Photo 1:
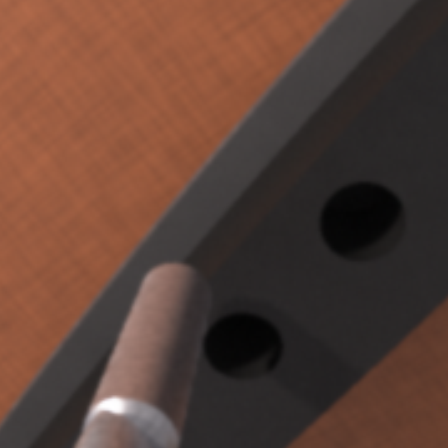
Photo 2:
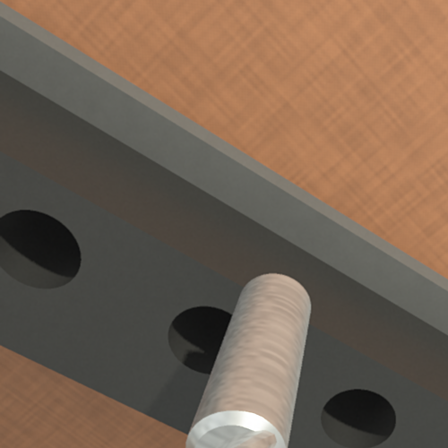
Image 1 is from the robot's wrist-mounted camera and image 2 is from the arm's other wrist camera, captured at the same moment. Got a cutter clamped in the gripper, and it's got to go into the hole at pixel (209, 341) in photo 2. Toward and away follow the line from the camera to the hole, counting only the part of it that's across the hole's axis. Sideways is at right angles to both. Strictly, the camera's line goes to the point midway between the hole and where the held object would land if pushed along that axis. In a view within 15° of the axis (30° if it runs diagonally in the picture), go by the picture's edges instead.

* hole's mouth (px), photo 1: (243, 347)
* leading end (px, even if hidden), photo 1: (177, 292)
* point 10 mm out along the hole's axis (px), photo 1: (241, 377)
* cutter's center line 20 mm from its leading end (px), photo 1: (157, 352)
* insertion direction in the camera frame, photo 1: [-0.03, -0.48, 0.88]
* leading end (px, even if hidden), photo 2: (275, 302)
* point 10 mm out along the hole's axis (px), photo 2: (196, 370)
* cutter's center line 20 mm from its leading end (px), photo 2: (260, 362)
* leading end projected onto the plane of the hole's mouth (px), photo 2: (281, 283)
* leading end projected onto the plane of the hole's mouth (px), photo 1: (181, 273)
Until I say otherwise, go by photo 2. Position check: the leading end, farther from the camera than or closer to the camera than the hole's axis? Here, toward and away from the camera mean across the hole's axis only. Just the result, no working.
closer
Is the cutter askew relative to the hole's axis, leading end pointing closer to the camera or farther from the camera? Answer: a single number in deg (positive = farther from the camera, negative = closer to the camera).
2.7
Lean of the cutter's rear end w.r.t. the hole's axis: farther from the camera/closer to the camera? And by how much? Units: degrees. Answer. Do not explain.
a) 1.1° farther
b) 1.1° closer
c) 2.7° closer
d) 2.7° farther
c
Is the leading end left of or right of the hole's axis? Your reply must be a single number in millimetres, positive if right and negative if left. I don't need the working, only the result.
9
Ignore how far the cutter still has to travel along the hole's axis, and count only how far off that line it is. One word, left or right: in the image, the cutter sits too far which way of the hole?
right
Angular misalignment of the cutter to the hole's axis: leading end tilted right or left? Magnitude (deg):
1.0° left
